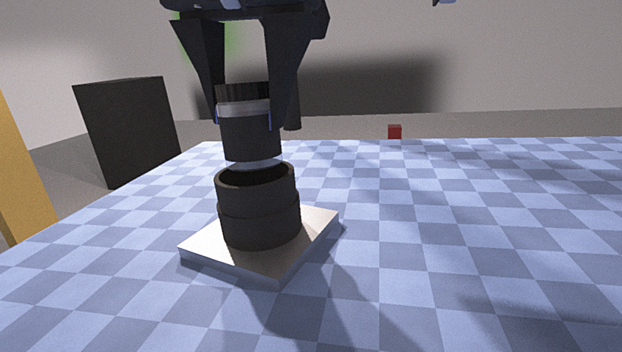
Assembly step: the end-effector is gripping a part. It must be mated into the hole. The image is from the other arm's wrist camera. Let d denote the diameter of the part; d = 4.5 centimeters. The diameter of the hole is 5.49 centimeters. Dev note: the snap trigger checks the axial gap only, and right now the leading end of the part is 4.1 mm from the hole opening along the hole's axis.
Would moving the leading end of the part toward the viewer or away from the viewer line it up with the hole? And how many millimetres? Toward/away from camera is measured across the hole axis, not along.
Unclear from this view: somewhere between 12.0 mm toward and 2.0 mm toward. I'd look again from closer, or from another side.
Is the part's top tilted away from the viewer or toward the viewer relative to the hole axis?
Away
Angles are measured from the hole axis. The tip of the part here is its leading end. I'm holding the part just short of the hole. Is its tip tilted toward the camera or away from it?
Toward the camera.
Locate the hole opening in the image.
(254, 172)
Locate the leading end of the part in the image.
(255, 164)
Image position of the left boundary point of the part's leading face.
(228, 167)
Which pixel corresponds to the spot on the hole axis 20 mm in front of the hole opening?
(250, 147)
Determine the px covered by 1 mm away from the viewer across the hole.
0.4
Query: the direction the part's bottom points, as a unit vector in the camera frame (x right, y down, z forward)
[0.07, 0.95, 0.30]
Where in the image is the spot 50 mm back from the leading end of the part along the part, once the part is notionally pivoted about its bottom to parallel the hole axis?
(245, 100)
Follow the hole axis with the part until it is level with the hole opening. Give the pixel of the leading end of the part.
(255, 168)
